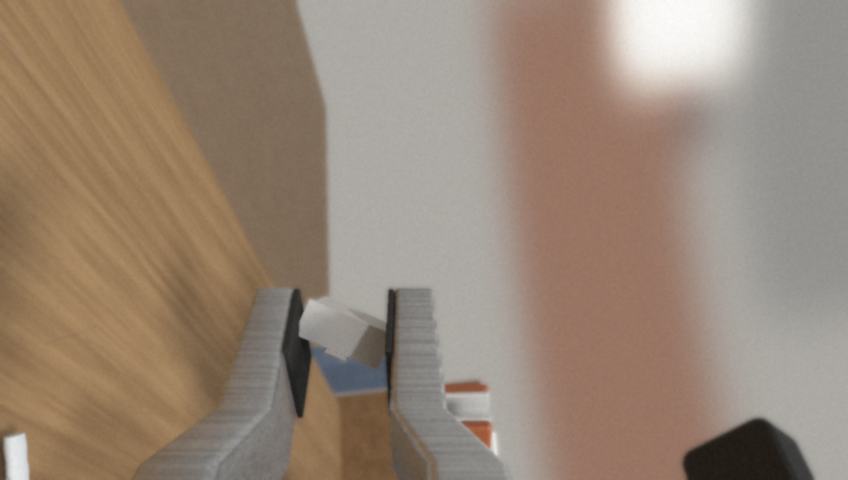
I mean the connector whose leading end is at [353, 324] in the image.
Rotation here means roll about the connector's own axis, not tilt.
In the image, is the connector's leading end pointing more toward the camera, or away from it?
away
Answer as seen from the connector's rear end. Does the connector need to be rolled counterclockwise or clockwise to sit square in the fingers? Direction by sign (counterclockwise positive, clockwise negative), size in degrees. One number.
23
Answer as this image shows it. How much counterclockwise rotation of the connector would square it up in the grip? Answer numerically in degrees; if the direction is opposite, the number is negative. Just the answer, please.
23
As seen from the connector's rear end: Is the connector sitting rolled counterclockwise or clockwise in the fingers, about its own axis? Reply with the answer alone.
clockwise
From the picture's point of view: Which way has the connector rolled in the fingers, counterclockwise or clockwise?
clockwise
